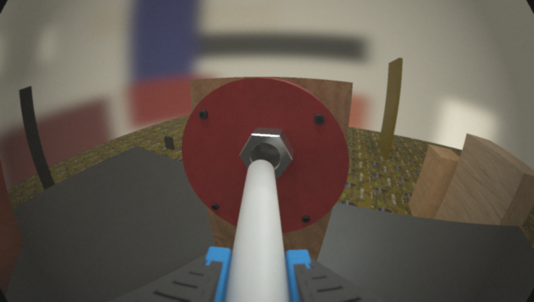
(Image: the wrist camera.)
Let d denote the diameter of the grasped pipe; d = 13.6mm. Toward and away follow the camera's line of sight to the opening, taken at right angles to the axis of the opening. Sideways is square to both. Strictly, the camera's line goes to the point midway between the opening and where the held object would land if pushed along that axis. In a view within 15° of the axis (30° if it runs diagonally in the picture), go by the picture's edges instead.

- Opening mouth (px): (265, 157)
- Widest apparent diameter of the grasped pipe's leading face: 26 px
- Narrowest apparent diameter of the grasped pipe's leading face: 24 px
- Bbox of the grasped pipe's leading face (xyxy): [247, 159, 274, 183]
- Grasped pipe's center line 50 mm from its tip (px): (258, 244)
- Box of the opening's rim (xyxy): [250, 143, 280, 171]
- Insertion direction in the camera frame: [0.18, -0.37, 0.91]
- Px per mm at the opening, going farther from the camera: 1.6
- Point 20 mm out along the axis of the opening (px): (256, 175)
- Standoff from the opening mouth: 10 mm
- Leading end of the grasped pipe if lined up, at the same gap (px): (261, 166)
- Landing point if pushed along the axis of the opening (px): (264, 163)
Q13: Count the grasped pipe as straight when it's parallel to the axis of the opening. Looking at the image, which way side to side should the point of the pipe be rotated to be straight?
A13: Right
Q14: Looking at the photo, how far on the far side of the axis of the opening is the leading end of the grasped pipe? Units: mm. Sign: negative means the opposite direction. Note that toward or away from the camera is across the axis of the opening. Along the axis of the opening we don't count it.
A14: 3
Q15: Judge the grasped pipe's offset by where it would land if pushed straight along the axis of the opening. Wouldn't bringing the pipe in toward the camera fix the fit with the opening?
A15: Yes
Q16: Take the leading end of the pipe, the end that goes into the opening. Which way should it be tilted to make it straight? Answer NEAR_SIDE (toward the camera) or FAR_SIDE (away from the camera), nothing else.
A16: NEAR_SIDE
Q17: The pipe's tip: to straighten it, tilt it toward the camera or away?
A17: Toward, by 8°.
